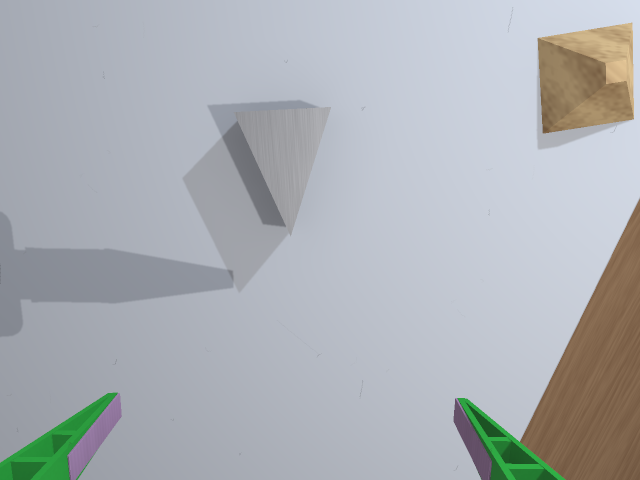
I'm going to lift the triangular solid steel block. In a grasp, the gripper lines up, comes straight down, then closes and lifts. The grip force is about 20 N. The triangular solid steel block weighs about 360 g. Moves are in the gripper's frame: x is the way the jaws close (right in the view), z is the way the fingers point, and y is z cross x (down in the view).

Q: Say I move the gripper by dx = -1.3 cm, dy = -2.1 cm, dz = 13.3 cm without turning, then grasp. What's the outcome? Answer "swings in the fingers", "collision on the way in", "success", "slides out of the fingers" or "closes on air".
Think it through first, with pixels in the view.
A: Open fingertips: [191, 247] and [370, 251]
Their height above the table: 0.7 cm
Way in: clear.
Between the pads: nothing. They close 0.8 cm to the side of it.
Answer: closes on air
